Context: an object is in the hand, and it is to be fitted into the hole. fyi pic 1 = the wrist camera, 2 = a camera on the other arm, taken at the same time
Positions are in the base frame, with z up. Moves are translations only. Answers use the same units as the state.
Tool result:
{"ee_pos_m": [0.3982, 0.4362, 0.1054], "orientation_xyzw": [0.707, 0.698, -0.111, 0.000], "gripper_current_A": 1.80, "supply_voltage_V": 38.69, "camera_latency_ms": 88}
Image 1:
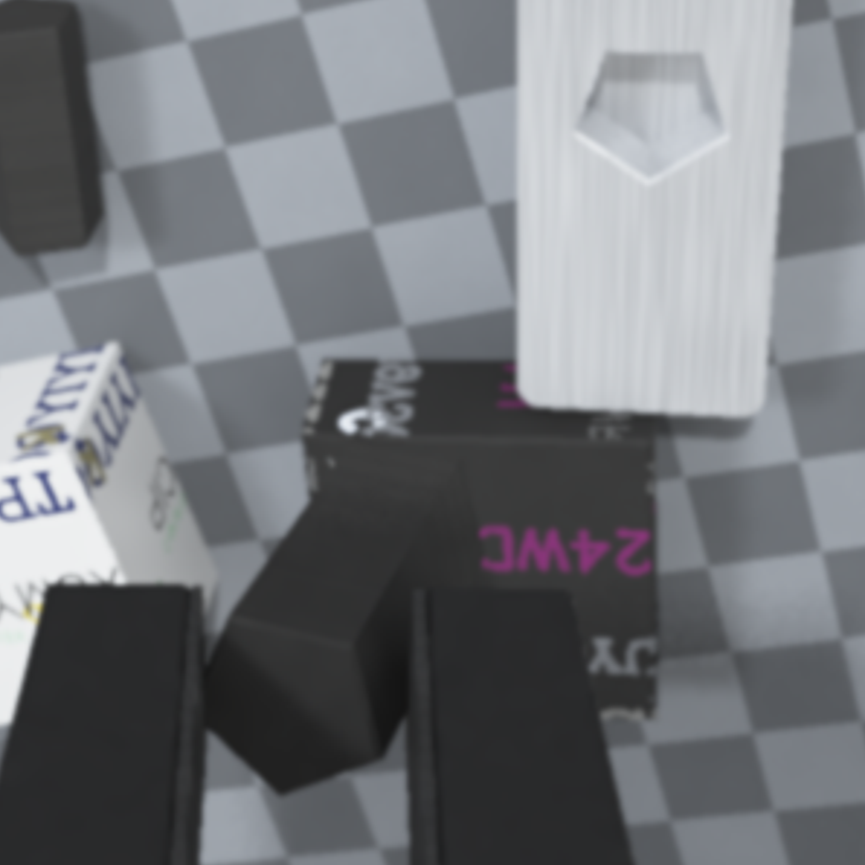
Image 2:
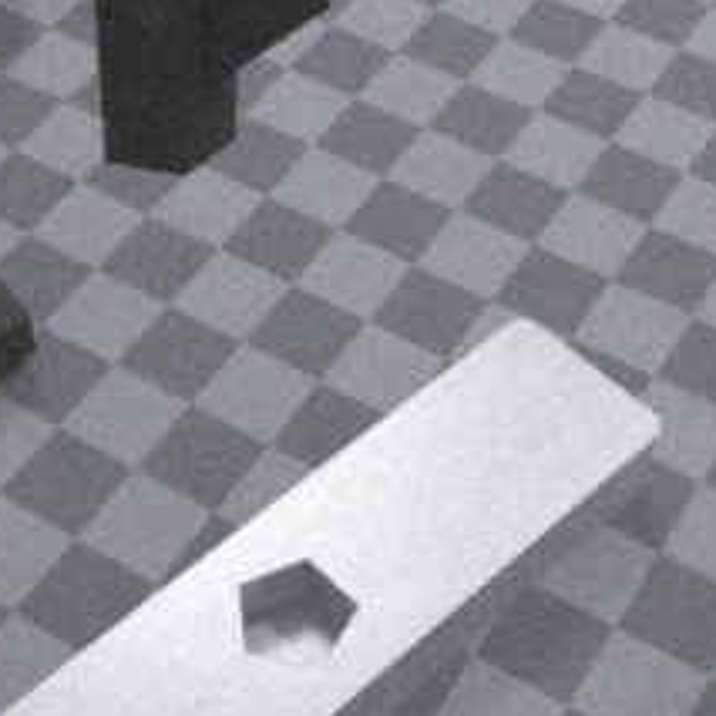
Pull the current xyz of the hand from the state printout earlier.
[0.3982, 0.4362, 0.1054]

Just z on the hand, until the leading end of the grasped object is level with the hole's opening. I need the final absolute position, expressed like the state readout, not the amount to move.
[0.3982, 0.4362, 0.0353]
